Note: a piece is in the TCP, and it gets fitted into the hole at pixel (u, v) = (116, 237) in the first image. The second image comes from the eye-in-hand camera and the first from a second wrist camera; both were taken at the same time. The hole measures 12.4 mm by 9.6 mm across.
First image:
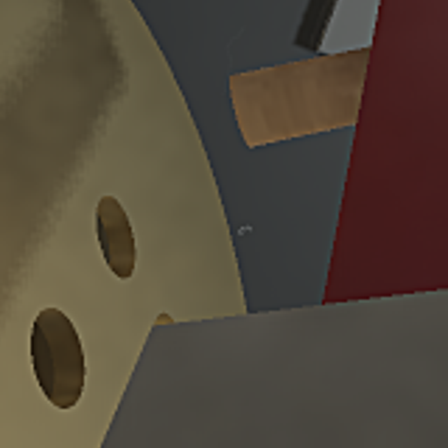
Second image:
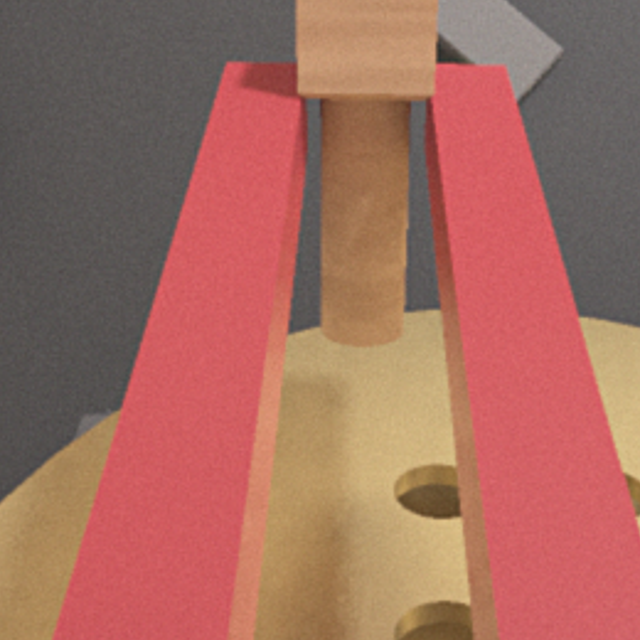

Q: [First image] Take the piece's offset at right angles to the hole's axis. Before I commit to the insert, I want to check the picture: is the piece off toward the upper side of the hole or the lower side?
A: It's off toward the upper side in the picture.
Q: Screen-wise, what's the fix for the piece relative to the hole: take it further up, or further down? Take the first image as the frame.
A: Take it further down on the screen.
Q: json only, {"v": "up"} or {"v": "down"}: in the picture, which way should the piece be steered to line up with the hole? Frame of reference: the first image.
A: {"v": "down"}
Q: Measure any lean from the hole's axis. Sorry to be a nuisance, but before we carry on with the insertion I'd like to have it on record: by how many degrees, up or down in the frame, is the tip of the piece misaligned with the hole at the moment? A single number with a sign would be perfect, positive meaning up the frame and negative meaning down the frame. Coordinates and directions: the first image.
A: -3°
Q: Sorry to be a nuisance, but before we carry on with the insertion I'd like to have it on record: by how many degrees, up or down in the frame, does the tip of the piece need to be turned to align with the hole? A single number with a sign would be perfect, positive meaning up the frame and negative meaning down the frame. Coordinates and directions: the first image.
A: +3°
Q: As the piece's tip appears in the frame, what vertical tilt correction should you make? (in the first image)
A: Tip tilted up
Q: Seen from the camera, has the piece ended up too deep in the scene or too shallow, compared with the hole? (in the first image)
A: Too deep
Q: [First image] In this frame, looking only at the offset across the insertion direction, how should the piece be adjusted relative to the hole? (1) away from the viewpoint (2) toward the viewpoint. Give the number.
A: 2
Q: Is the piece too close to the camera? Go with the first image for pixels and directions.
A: No.
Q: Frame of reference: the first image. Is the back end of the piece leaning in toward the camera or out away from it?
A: away
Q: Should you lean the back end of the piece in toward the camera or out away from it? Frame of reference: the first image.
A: toward
